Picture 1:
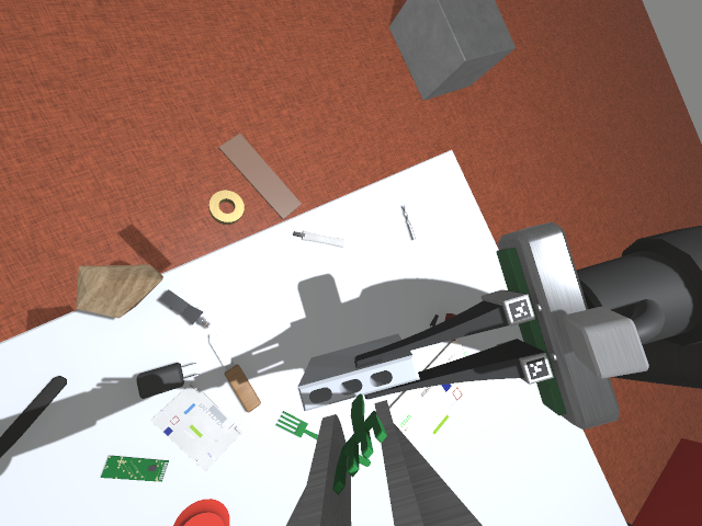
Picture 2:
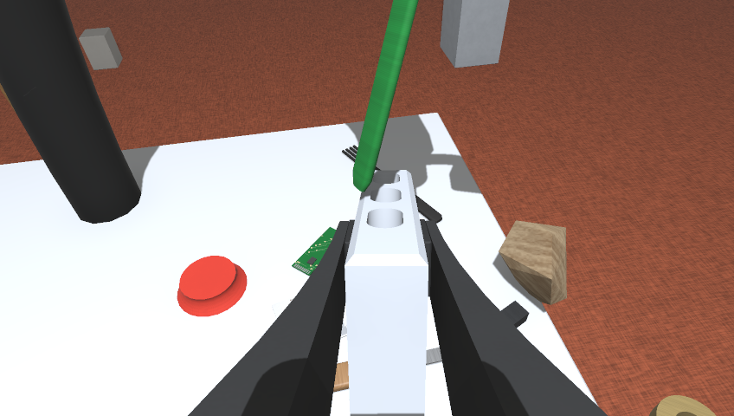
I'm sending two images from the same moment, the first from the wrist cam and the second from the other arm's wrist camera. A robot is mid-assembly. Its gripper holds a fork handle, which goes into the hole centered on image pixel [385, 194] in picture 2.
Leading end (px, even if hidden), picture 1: (357, 399)
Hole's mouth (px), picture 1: (350, 387)
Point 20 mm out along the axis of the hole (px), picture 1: (350, 398)
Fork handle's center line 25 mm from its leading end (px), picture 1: (357, 403)
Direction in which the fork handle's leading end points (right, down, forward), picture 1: [0.01, 0.28, 0.96]
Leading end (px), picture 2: (359, 188)
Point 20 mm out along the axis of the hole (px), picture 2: (385, 129)
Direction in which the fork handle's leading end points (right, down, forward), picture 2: [-0.24, 0.90, 0.36]
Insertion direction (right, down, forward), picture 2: [0.01, 0.95, 0.30]
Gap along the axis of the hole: 3 mm
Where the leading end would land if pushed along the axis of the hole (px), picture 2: (359, 196)
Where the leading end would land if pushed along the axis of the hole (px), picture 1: (357, 397)

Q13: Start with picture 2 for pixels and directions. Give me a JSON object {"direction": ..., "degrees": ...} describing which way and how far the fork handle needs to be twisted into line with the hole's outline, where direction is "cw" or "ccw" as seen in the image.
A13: {"direction": "cw", "degrees": 31}

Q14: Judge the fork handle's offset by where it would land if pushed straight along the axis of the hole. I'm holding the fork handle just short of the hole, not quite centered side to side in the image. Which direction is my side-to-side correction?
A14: Rightward.

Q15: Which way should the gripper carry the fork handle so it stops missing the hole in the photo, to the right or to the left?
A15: It should carry it to the right.

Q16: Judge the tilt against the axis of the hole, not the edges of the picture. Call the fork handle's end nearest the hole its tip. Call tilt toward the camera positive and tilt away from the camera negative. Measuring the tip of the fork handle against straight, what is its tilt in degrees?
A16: -4°

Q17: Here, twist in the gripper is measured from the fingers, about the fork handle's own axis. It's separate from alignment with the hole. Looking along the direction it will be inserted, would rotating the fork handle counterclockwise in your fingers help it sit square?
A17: No

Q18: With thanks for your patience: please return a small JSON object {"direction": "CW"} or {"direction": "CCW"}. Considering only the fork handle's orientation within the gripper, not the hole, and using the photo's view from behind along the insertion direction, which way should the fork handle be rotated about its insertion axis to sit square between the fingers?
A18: {"direction": "CW"}

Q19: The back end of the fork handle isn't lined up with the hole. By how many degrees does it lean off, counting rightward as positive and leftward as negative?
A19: +15°

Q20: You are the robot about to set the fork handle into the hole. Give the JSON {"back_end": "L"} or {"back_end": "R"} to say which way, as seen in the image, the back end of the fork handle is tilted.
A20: {"back_end": "R"}

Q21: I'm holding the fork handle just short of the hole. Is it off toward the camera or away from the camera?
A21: It's off toward the camera.

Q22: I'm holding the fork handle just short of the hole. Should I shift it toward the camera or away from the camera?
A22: I should shift it away from the camera.
